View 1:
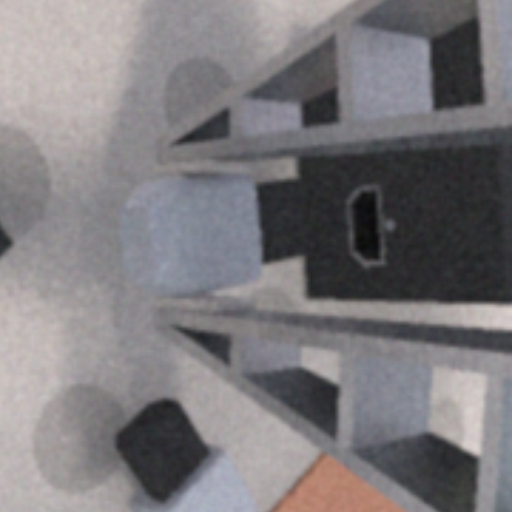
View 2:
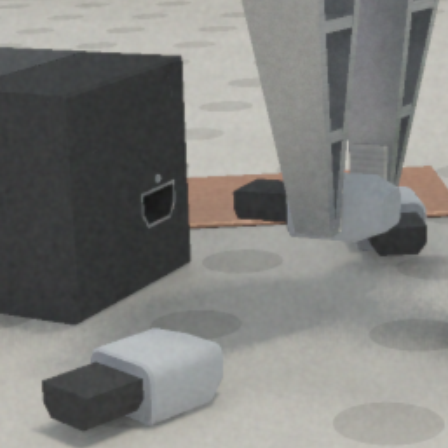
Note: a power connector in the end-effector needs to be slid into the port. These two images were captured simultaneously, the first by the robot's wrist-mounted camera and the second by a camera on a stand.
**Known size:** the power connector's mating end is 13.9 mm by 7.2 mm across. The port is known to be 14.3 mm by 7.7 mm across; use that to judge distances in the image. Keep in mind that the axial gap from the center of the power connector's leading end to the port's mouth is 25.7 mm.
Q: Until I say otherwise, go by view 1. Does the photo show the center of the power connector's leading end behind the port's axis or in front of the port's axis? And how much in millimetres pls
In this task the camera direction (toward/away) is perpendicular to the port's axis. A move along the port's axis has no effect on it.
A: 4.5 mm in front
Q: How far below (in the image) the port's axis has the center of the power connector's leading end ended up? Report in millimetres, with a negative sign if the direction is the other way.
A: -3.1
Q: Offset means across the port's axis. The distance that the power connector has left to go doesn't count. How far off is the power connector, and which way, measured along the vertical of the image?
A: 3.1 mm toward the top
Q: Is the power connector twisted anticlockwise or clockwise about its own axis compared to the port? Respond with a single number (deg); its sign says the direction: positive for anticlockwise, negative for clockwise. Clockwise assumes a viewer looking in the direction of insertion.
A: -2.0
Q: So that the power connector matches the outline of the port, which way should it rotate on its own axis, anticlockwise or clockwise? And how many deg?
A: 2.0° anticlockwise
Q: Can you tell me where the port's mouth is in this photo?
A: (365, 226)
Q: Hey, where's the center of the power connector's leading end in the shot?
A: (292, 216)
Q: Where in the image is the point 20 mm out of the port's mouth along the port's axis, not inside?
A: (297, 232)
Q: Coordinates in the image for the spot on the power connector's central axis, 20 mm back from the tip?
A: (210, 231)
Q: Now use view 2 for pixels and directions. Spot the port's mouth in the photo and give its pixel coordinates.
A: (158, 204)
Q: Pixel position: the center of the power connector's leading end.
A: (245, 199)
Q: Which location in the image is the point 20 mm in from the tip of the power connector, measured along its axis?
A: (325, 205)
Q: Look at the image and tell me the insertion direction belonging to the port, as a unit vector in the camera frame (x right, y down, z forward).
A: [-0.85, -0.12, 0.52]
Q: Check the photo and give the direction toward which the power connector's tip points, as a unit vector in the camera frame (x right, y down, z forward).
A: [-0.88, -0.10, 0.46]
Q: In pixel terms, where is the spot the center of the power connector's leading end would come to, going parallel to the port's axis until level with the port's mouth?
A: (151, 190)
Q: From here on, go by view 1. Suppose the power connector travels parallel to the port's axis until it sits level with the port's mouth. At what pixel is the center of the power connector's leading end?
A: (381, 209)
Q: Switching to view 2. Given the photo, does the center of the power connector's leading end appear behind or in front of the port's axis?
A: in front
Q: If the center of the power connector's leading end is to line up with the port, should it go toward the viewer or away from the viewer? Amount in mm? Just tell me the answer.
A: 4.3 mm away
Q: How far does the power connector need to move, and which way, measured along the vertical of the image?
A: 3.3 mm toward the bottom
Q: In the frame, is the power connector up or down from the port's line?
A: It's up from the line in the frame.
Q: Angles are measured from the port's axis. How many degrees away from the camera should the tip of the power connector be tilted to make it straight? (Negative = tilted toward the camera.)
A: 3.8°
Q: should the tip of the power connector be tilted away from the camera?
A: yes
